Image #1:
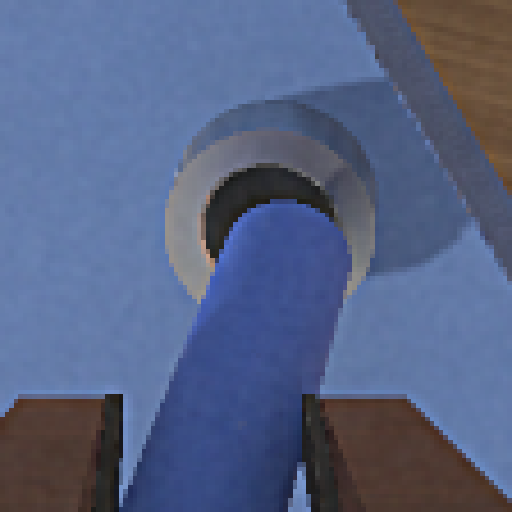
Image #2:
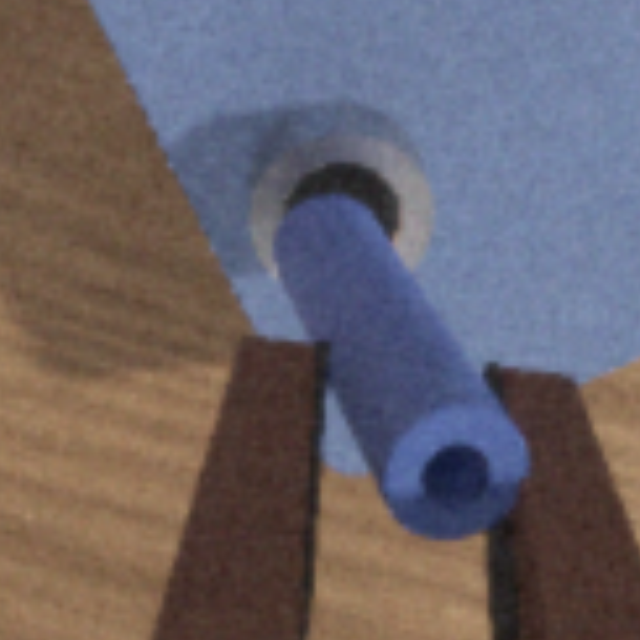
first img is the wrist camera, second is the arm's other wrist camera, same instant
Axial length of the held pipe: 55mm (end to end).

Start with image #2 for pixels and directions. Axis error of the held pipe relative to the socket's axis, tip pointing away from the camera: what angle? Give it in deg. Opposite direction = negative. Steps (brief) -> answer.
Tip at (327, 248)
50 mm back along its center line: (440, 448)
If it were straight, that would be at (372, 503)
The difference has a component of 39.2 px toward the camera
At about 10.7 px/mm, that's 39.2 / 10.7 = 3.7 mm
Its tail end leans asin(3.7 / 50) = 4° that way, so its tip points away from the camera
Final answer: 4

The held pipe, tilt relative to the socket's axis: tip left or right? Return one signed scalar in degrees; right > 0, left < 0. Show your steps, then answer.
Tip at (327, 248)
50 mm back along its center line: (440, 448)
If it were straight, that would be at (372, 503)
The difference has a component of 76.4 px right
At about 12.74 px/mm, that's 76.4 / 12.74 = 6.0 mm
Its tail end leans asin(6.0 / 50) = 7° that way, so its tip points left
Final answer: -7

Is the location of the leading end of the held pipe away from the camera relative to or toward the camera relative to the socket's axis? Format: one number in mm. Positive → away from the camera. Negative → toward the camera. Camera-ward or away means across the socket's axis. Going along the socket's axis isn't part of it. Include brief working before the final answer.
Image #2: tip at (327, 248), socket at (342, 219)
Image #1: tip at (287, 259), socket at (269, 230)
Let g be the gap along the axis, d the offset away from image #2's camera, and s the offset to the right in image #2
s ≈ -2.0 mm
In image #2 it looks 2.7 mm out along the axis: 0.4 g + 0.92 d + 0.01 s = 2.7
In image #1 it looks 2.3 mm out along the axis: 0.33 g - 0.85 d + 0.41 s = 2.3
Solving: g = 8.1 mm, d = -0.5 mm
Final answer: -0.5
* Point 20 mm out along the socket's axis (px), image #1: (255, 307)
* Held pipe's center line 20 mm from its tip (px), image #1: (252, 365)
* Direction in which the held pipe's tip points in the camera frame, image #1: [0.18, -0.36, 0.92]
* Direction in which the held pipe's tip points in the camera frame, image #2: [-0.21, -0.16, 0.96]
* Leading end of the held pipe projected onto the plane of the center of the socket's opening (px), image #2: (322, 218)
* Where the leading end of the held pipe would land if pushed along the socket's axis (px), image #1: (291, 230)
